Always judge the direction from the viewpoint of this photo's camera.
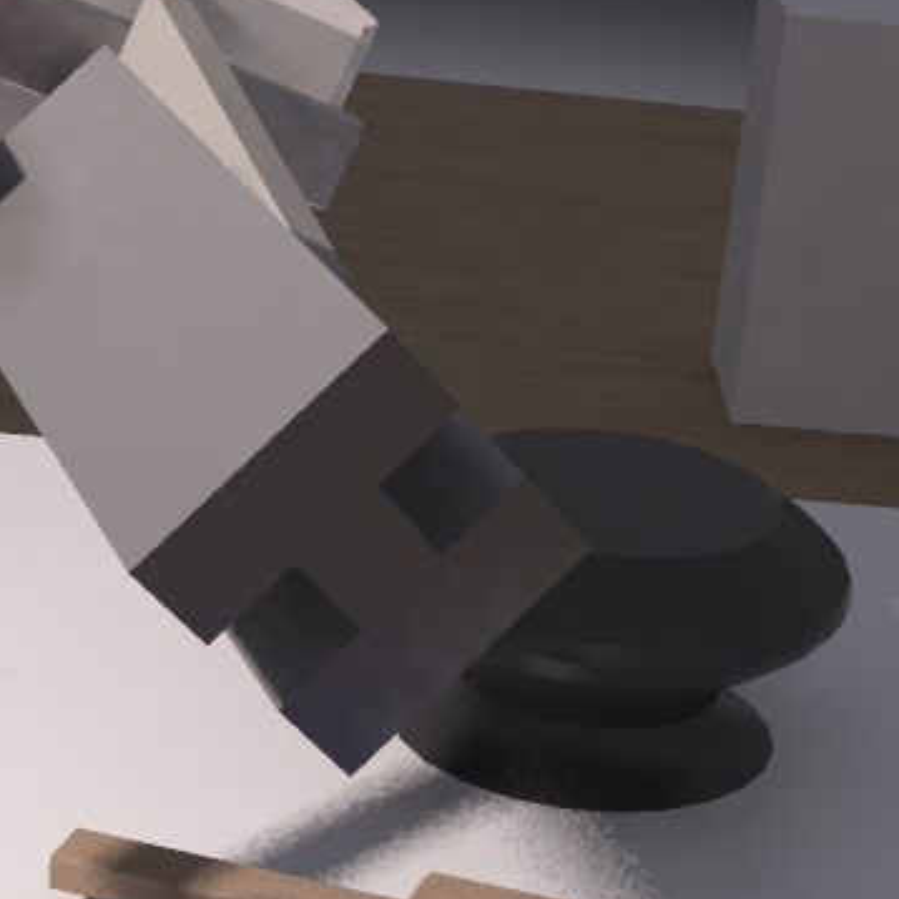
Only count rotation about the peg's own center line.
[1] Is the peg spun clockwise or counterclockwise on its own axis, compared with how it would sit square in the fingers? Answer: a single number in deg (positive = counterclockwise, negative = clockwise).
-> -24
